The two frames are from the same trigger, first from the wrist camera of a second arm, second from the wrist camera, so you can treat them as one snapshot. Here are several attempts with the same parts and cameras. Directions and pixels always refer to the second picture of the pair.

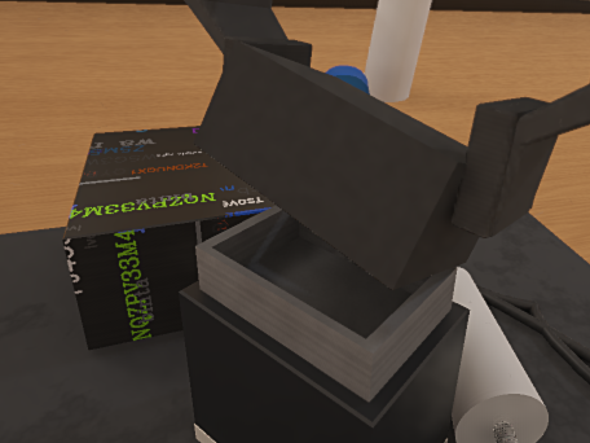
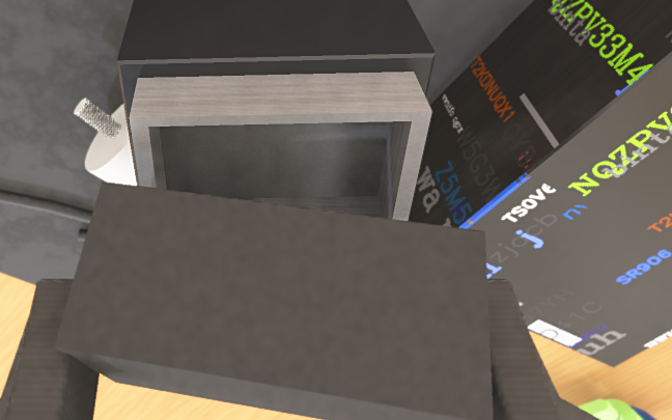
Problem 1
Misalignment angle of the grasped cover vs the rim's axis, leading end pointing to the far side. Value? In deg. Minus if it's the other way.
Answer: -22.3
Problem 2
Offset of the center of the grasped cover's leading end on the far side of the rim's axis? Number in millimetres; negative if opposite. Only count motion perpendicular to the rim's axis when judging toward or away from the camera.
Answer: 3

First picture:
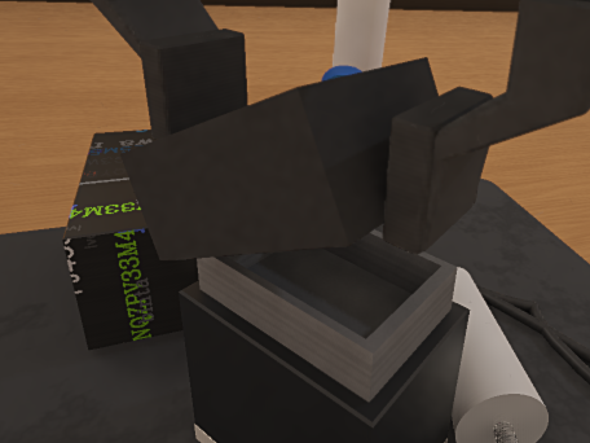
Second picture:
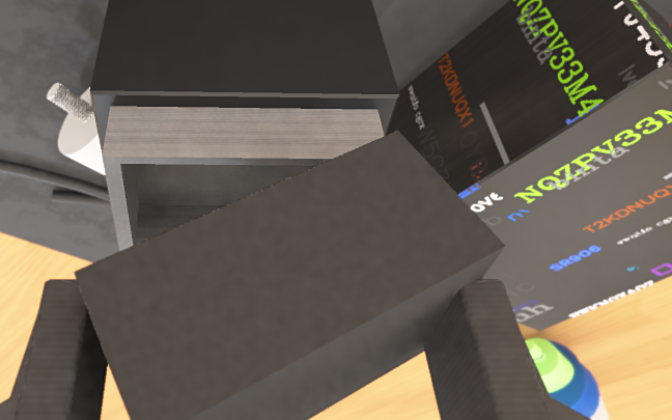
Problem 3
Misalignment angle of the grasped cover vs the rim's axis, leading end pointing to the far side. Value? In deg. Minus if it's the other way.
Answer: -3.8
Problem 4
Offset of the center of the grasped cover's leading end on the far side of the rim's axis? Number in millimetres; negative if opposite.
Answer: -7
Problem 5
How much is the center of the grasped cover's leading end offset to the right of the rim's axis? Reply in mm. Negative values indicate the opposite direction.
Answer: 0

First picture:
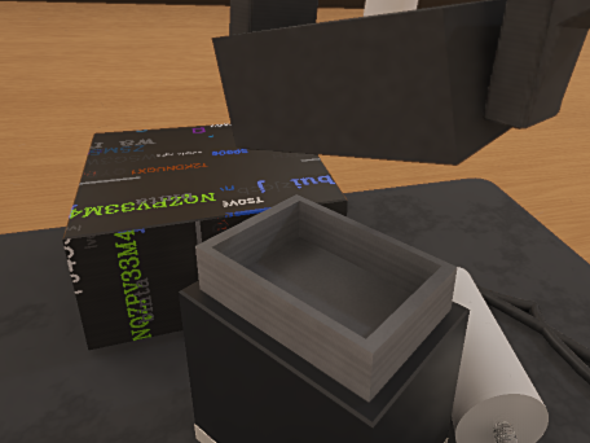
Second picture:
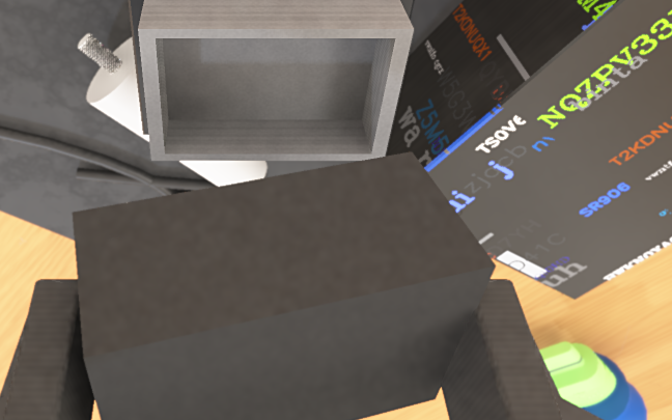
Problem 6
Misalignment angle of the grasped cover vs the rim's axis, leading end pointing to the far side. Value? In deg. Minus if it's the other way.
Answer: -1.3
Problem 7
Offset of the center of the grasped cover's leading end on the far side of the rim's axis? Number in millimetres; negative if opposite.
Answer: 13
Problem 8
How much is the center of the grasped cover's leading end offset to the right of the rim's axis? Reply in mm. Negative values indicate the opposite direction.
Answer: -7

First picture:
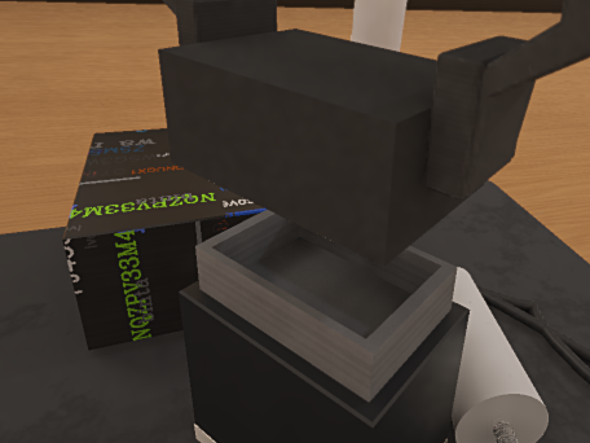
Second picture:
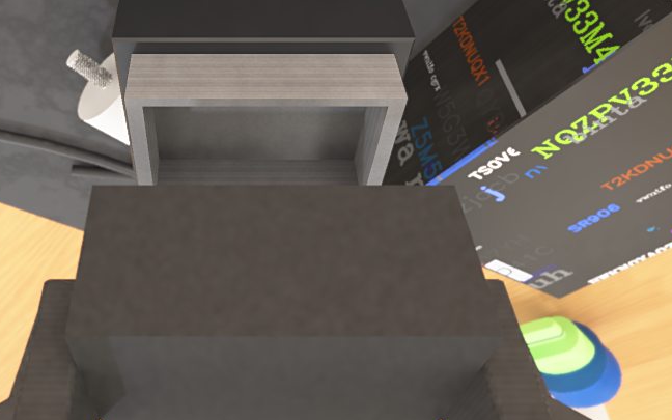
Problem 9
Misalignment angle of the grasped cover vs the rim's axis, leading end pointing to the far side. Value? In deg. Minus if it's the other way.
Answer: 0.0
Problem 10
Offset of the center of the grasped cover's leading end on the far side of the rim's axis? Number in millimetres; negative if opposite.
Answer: 0
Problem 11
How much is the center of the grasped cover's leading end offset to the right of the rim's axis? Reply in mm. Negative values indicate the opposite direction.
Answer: 0
